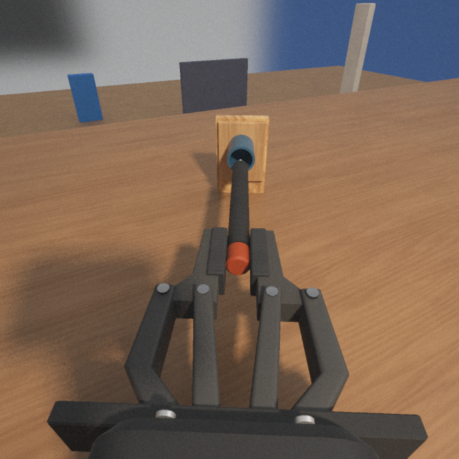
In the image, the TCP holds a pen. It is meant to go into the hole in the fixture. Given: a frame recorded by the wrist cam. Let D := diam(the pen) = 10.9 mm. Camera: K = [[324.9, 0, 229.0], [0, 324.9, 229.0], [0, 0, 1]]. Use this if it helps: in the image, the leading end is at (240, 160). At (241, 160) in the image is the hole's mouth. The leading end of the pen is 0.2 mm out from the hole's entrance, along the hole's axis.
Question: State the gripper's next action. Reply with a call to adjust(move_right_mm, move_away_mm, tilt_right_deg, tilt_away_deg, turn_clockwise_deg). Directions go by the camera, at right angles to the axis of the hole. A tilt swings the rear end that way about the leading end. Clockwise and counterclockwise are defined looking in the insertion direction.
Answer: adjust(0.3, 0.0, 0, 0, 0)
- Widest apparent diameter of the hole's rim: 23 px
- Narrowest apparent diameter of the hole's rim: 22 px
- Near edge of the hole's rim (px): (241, 148)
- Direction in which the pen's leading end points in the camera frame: [0.04, -0.56, 0.83]
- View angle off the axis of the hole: 22 deg
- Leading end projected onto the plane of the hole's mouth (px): (240, 159)
